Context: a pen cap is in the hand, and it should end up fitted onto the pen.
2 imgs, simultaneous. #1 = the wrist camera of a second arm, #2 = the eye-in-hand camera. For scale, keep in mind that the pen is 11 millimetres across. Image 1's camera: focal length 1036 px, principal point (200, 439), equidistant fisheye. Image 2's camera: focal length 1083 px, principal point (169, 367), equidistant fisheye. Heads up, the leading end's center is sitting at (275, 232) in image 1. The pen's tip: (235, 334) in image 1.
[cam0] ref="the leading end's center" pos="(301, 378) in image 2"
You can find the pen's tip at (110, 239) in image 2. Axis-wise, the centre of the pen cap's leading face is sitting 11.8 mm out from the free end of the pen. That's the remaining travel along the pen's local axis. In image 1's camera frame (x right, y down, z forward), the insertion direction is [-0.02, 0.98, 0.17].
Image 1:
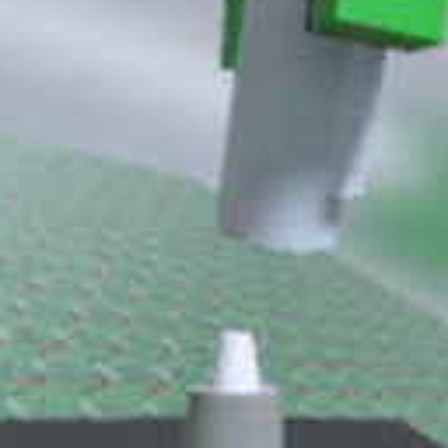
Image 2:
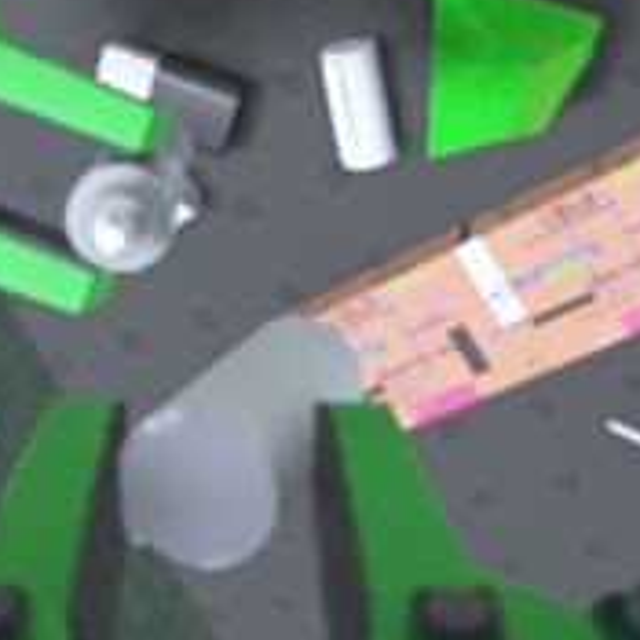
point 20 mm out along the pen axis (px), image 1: (240, 147)
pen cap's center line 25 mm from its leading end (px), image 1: (303, 48)
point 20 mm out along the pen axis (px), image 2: (92, 276)
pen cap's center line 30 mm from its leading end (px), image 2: (219, 465)
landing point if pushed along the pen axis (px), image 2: (295, 349)
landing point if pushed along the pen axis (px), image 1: (272, 320)

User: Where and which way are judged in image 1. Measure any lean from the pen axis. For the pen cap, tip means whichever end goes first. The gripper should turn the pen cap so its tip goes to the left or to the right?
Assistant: So the tip goes to the right.

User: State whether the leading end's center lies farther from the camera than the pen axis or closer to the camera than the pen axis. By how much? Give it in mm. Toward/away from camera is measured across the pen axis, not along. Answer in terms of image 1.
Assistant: farther, 28.7 mm

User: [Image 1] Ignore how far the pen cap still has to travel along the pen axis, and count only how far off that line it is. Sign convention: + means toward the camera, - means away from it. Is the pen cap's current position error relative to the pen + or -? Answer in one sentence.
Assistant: The error is -.

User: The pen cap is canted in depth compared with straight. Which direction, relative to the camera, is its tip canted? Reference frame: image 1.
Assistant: Away from the camera

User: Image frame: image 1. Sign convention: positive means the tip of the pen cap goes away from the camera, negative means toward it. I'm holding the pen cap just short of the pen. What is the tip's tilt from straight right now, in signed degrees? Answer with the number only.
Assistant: 19

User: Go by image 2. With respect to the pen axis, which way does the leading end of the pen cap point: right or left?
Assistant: right

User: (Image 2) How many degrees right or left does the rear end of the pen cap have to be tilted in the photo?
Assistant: 20° right.

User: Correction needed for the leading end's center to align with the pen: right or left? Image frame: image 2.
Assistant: left
